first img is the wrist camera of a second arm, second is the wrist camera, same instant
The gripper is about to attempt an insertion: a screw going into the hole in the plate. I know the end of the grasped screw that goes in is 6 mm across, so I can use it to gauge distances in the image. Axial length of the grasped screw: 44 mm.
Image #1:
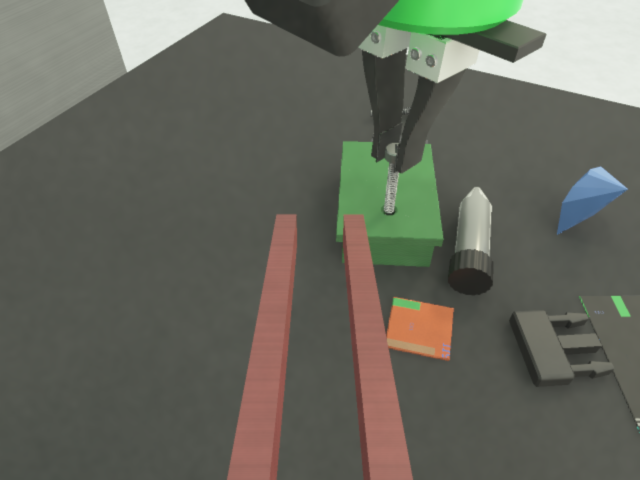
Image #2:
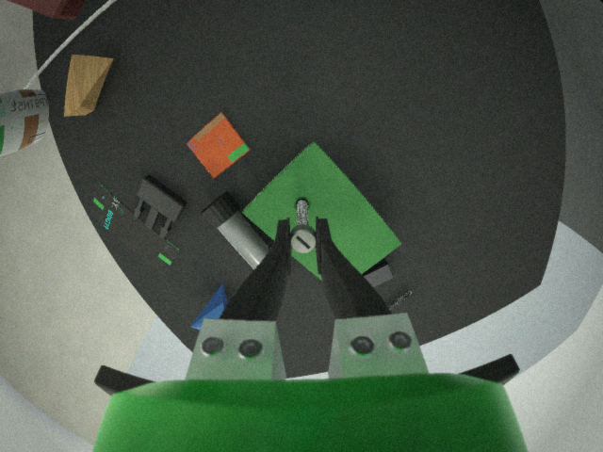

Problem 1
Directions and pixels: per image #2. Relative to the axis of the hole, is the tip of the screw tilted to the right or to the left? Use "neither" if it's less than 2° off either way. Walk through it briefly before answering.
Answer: Tip at (302, 204)
30 mm back along its center line: (302, 227)
If it were straight, that would be at (302, 227)
The difference has a component of 0.0 px to the left
At about 2.14 px/mm, that's 0.0 / 2.14 = 0.0 mm
Its back end leans asin(0.0 / 30) = 0° that way
Answer: neither
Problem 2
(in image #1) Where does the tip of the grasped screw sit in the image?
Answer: (388, 209)
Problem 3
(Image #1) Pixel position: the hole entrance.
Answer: (389, 209)
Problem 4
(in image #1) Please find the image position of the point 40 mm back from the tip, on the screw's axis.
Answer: (395, 155)
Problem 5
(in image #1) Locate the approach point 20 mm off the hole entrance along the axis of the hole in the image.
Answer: (392, 183)
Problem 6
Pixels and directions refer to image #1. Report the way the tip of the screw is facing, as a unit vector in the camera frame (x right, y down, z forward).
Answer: [0.02, 0.68, 0.73]
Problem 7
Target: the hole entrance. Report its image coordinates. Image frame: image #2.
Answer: (302, 204)
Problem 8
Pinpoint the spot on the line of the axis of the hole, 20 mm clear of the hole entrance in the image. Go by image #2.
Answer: (302, 219)
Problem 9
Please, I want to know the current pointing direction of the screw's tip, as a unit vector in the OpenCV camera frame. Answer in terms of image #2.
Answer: [0.00, -0.47, 0.88]
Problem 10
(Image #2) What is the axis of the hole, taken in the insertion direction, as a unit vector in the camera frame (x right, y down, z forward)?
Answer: [0.00, -0.47, 0.88]
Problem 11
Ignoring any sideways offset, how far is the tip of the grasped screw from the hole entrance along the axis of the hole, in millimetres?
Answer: 0.2 mm
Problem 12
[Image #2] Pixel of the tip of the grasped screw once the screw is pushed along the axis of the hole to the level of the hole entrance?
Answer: (302, 204)
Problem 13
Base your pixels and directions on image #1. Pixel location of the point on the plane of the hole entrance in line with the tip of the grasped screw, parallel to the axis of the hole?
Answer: (388, 210)
